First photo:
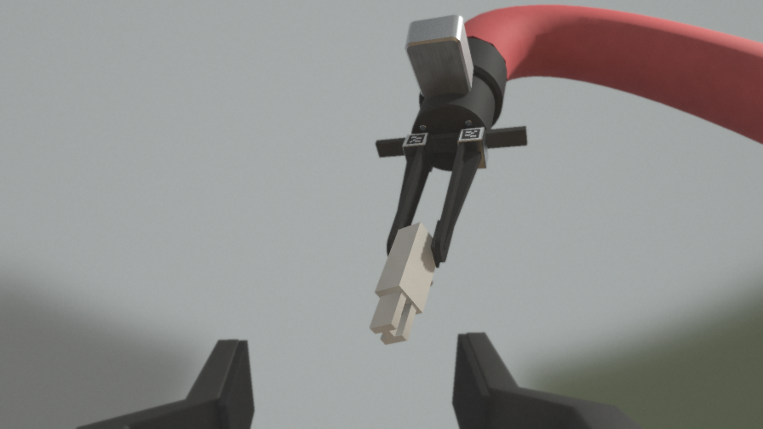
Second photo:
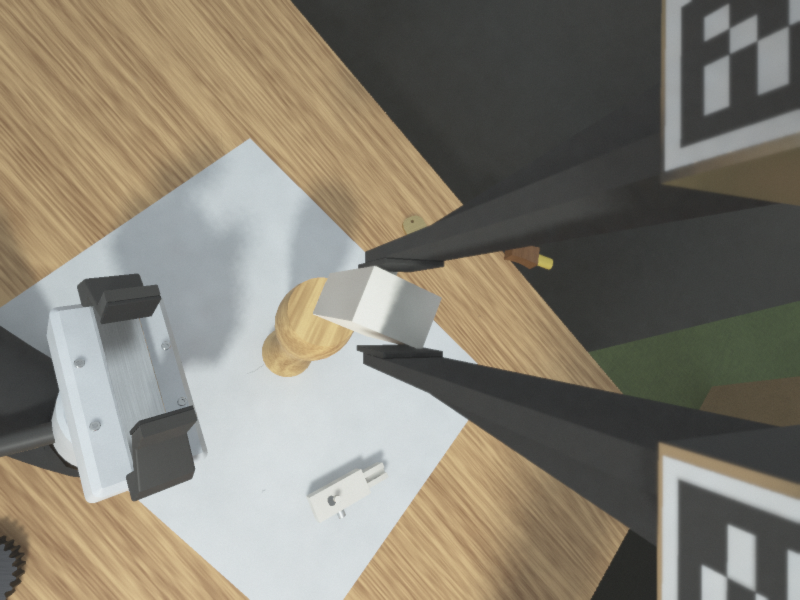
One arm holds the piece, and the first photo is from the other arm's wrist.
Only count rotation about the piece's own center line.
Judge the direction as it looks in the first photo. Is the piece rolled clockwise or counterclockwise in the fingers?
Counterclockwise
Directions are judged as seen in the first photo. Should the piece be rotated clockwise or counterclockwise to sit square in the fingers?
Clockwise
